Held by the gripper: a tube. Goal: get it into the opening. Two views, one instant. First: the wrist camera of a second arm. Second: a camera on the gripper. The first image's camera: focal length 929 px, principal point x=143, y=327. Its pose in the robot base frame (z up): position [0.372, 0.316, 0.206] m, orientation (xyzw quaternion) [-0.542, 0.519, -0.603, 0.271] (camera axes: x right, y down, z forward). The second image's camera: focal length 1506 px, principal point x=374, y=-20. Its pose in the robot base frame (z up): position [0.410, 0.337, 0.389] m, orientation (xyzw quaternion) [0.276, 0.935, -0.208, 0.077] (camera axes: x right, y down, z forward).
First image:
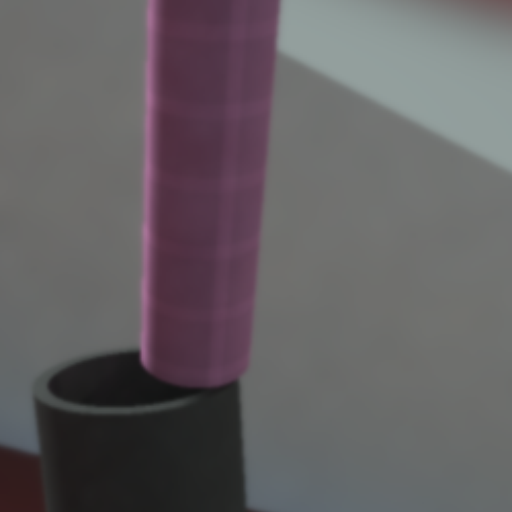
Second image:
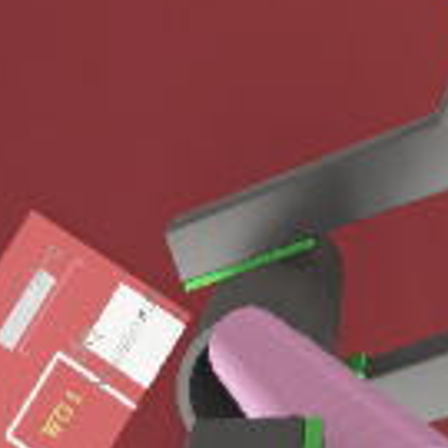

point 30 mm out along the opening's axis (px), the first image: x=108, y=71

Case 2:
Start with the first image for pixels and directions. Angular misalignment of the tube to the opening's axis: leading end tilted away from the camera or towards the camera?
away
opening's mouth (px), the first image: x=135, y=376
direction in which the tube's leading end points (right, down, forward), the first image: [-0.02, 0.87, 0.49]
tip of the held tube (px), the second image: x=249, y=348

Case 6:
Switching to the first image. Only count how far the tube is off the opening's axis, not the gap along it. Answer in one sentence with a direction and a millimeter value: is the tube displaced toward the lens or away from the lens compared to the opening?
It is displaced 1.5 mm toward the lens.

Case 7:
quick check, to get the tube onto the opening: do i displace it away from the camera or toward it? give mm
away from the camera, 1.5 mm
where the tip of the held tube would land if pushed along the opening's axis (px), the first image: x=196, y=376
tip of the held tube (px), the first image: x=195, y=357

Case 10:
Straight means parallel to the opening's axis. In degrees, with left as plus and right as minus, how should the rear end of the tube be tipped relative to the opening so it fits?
+5°
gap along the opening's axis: 2.0 mm

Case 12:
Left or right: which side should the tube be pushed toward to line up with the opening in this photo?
left

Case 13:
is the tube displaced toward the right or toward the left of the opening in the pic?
toward the right
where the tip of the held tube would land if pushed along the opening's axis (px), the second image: x=251, y=344
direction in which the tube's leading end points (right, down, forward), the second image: [-0.20, 0.12, 0.97]
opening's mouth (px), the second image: x=254, y=390
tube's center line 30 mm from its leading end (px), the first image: x=211, y=51
